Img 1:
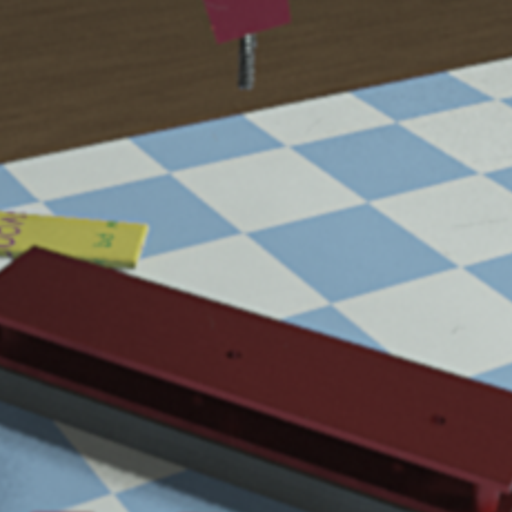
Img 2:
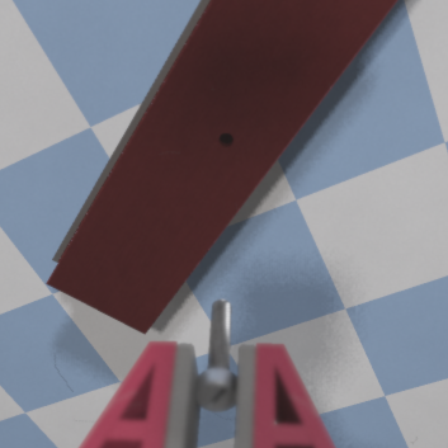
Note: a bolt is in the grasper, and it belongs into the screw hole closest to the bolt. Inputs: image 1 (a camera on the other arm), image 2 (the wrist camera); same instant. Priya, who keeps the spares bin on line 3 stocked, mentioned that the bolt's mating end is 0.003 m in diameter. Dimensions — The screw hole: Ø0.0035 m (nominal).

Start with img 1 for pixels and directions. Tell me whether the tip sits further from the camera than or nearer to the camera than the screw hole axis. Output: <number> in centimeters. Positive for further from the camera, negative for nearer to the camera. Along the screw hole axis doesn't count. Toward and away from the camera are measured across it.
-0.34
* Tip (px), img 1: (245, 86)
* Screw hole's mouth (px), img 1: (233, 354)
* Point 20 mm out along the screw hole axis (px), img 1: (238, 274)
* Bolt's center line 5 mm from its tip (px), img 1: (246, 61)
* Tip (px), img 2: (221, 306)
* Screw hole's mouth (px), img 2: (226, 139)
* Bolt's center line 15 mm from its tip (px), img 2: (217, 377)
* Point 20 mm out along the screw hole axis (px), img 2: (220, 176)
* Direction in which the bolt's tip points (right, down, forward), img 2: [0.01, -0.59, 0.81]
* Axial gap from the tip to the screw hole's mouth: 6.28 cm
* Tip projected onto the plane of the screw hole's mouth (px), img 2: (239, 145)
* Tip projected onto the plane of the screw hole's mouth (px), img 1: (228, 363)
